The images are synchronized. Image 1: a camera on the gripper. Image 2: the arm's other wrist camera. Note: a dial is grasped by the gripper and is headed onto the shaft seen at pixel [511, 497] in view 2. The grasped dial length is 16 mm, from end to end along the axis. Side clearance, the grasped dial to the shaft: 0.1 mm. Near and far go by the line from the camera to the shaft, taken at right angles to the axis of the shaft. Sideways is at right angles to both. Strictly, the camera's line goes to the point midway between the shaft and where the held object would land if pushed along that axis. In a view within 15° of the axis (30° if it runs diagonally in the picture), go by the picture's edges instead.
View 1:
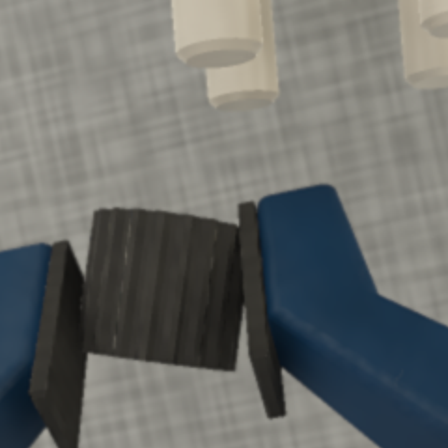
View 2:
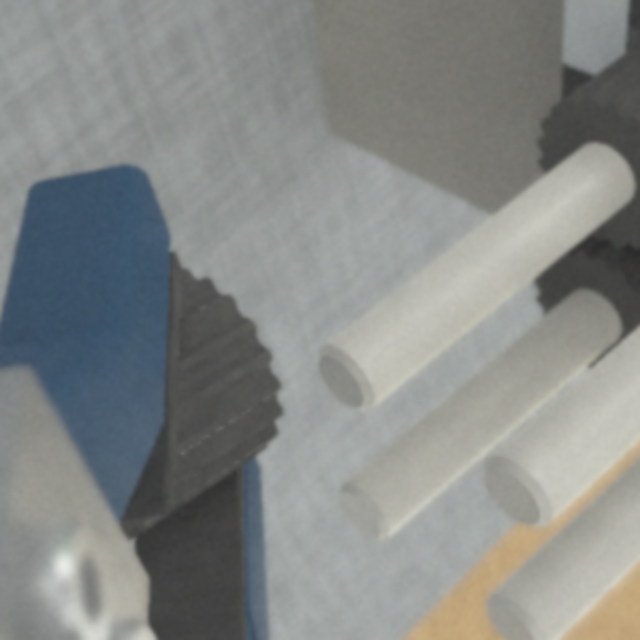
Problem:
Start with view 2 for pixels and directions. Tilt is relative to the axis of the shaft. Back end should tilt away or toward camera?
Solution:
away
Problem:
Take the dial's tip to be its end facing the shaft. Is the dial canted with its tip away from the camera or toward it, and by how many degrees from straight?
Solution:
Tip away from the camera, 12.3°
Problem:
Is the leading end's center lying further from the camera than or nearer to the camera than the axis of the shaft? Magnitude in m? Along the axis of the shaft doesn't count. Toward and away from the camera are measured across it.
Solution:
further, 0.0059 m
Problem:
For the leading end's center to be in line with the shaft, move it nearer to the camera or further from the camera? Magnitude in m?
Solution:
nearer, 0.0059 m
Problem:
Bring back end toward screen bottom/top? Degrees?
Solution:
Toward screen bottom, 3.1°
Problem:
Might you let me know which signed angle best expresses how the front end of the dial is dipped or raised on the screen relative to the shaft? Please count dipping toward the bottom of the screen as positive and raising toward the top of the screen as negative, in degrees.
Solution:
+3.1°
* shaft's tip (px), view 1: x=220, y=59
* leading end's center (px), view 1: x=173, y=223
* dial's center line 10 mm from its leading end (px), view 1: x=161, y=311
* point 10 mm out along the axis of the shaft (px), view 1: x=230, y=175
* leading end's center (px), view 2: x=208, y=363
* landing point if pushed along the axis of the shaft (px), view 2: x=302, y=293
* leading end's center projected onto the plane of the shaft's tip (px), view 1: x=164, y=121
